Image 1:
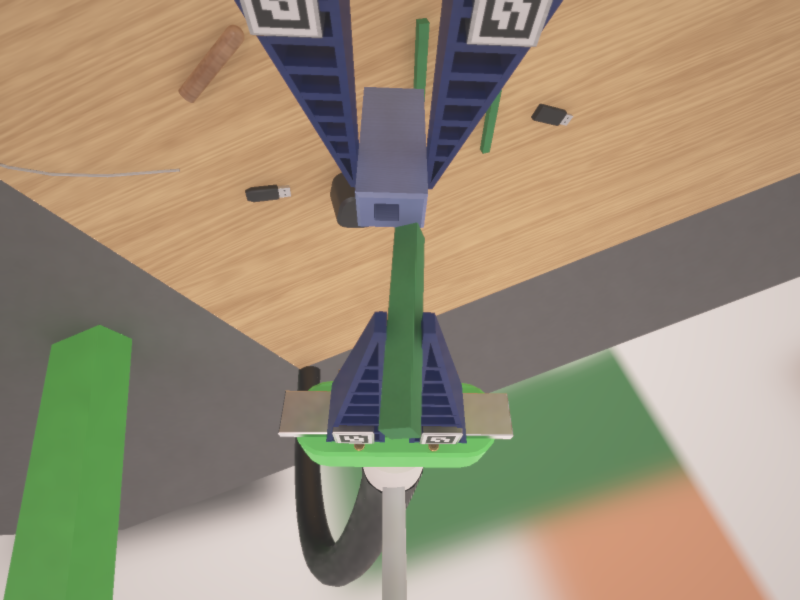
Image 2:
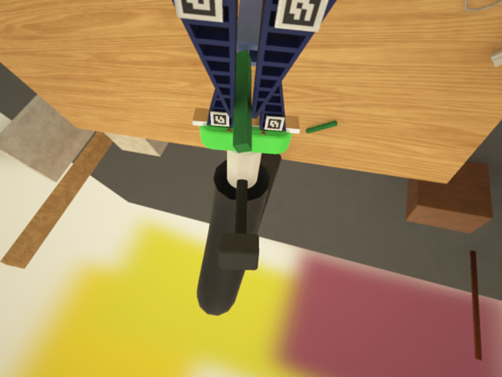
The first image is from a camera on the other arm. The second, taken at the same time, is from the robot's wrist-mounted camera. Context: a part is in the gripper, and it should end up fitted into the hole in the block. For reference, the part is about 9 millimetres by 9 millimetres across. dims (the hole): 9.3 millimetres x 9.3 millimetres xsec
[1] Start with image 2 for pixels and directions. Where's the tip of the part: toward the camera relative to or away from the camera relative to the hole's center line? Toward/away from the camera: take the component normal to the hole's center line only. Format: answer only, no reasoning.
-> Toward

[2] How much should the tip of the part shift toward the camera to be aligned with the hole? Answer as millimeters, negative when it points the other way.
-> -4

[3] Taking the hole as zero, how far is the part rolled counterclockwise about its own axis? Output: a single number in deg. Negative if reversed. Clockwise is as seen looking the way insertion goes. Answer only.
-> +22

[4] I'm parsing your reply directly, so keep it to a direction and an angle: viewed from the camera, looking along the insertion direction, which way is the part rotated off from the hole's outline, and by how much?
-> counterclockwise 22°

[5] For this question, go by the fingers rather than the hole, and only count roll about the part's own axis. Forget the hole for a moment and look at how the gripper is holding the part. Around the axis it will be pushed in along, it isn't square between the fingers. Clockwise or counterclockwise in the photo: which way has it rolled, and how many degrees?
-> counterclockwise, 22 degrees

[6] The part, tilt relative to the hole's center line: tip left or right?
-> Left

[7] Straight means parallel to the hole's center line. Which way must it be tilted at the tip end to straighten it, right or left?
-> right

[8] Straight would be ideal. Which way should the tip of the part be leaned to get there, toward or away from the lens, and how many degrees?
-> Away from the lens, 5°

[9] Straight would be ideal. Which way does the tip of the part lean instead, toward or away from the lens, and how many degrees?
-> Toward the lens, 5°

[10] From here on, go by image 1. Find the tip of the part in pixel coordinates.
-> x=409, y=233

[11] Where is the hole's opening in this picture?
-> x=386, y=212

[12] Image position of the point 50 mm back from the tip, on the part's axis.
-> x=403, y=356

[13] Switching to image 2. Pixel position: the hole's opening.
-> x=255, y=56

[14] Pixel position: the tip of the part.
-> x=243, y=56

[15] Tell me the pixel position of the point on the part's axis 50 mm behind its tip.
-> x=242, y=116

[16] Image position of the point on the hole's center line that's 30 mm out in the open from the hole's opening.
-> x=254, y=86

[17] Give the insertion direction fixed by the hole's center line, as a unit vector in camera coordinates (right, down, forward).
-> [0.03, -0.88, 0.47]

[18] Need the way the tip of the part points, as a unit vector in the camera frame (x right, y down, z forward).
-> [-0.01, -0.92, 0.39]

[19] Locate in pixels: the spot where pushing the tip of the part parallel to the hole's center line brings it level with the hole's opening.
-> x=243, y=50

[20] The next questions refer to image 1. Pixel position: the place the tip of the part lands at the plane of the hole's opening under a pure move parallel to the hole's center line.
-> x=409, y=219
